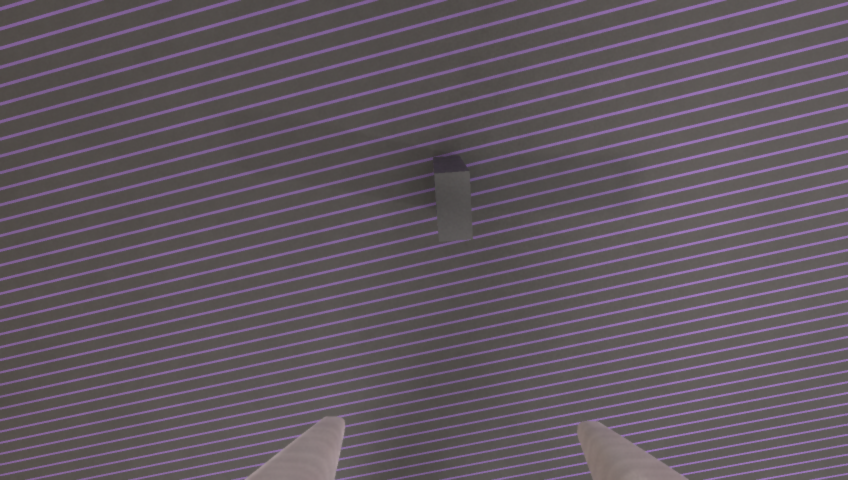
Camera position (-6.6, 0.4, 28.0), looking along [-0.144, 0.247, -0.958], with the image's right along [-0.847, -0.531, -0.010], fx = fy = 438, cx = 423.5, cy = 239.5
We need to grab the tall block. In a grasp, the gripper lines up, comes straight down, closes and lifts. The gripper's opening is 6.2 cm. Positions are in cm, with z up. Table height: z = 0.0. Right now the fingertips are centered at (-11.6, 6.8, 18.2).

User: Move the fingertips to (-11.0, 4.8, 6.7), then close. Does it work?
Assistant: Yes.

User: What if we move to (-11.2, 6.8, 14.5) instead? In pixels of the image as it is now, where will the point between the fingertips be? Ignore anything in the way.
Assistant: (441, 345)
